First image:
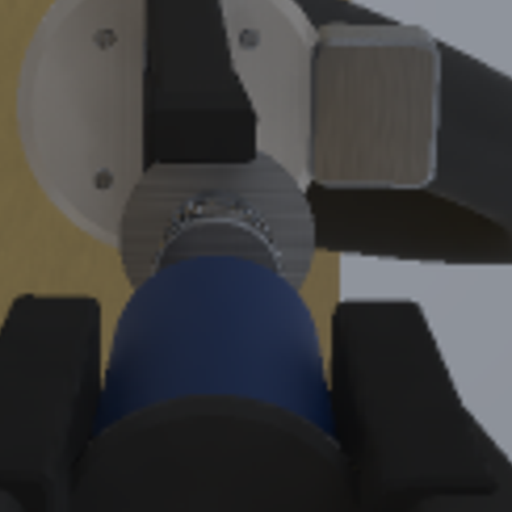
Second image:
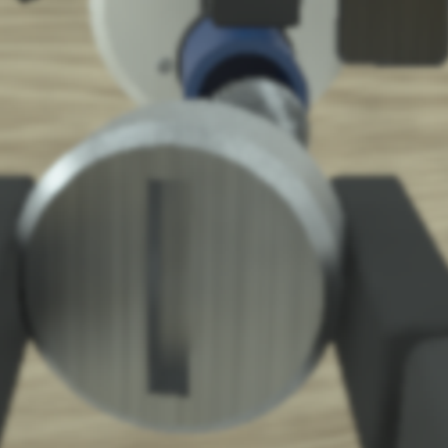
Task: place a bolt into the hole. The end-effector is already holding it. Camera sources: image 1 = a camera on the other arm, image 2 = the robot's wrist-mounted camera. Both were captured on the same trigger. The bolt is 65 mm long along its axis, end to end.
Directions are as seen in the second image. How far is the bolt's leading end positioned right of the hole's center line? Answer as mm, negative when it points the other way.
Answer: 0.0

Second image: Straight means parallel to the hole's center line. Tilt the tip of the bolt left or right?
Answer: Left

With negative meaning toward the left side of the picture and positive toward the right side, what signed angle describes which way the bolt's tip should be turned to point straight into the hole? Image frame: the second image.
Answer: -10.4°

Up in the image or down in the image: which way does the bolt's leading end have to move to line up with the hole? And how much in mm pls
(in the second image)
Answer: down, 0.1 mm
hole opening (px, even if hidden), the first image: x=215, y=353
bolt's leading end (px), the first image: x=217, y=283
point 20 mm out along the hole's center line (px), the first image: x=216, y=291
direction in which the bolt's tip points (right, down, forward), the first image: [-0.06, -0.06, -1.00]
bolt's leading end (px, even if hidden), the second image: x=256, y=132
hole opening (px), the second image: x=246, y=101
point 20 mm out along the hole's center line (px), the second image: x=254, y=128
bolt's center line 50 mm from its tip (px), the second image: x=197, y=240
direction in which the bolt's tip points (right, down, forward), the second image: [0.23, -0.07, 0.97]
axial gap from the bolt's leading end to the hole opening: 23.1 mm
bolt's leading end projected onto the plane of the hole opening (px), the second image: x=246, y=101
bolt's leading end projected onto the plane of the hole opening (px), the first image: x=216, y=353

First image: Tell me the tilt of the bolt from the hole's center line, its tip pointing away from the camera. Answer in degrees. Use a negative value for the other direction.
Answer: -10.4

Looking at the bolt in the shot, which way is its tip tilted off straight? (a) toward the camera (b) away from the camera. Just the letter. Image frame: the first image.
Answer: a
